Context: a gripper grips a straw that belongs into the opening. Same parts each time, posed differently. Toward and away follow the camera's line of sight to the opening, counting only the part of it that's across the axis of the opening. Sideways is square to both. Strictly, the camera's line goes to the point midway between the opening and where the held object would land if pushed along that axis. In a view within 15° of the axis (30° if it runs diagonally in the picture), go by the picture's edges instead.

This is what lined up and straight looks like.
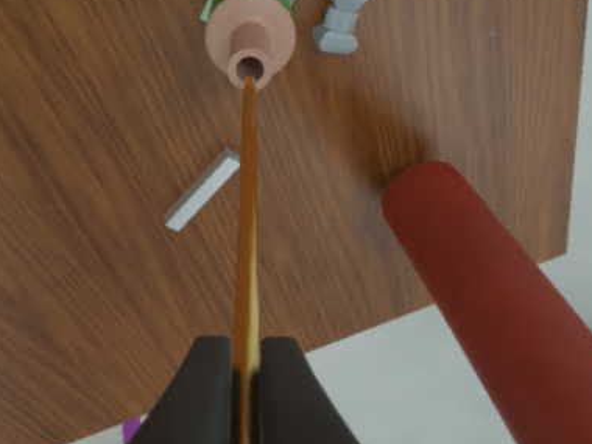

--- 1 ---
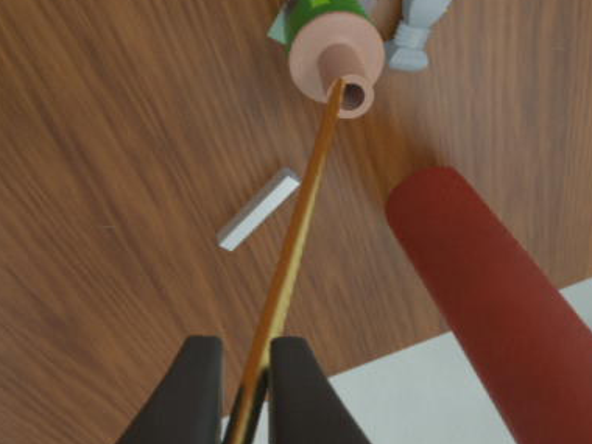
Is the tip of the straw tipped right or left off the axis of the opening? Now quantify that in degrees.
right, 13 degrees
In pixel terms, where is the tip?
(339, 84)
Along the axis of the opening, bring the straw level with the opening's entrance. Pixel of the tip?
(339, 83)
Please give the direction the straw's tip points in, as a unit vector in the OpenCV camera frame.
[0.24, -0.50, 0.83]
